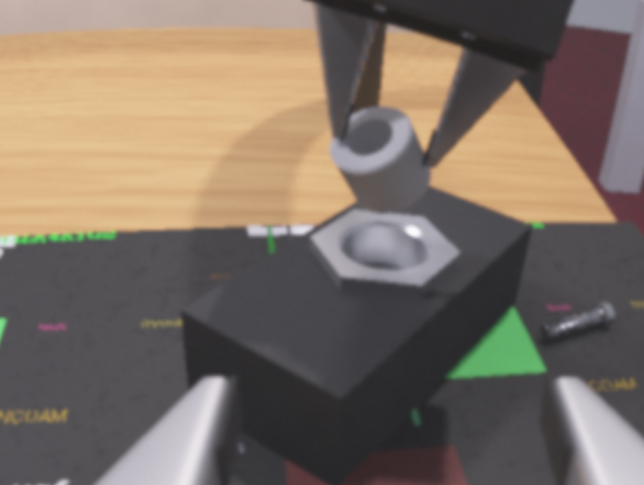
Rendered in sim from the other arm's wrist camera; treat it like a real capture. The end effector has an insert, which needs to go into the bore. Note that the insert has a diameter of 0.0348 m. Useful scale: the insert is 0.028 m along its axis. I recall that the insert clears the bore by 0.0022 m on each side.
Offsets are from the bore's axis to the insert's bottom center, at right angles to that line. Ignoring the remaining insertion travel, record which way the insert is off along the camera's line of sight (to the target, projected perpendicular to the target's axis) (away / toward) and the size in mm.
Toward, 6.6 mm
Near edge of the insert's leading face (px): (395, 212)
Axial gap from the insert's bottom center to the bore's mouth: 36.0 mm
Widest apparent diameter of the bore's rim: 86 px
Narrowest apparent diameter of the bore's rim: 44 px
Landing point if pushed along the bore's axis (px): (384, 252)
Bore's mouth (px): (385, 244)
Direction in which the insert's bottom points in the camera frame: [0.34, 0.46, 0.82]
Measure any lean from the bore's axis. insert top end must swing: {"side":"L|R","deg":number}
{"side":"R","deg":21}
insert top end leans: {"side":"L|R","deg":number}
{"side":"L","deg":21}
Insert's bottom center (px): (392, 180)
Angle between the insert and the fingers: 51°
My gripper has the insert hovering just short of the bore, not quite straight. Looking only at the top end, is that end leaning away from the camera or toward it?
Toward the camera.
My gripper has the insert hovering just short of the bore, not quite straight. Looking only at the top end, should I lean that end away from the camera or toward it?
Away from the camera.
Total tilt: 33°
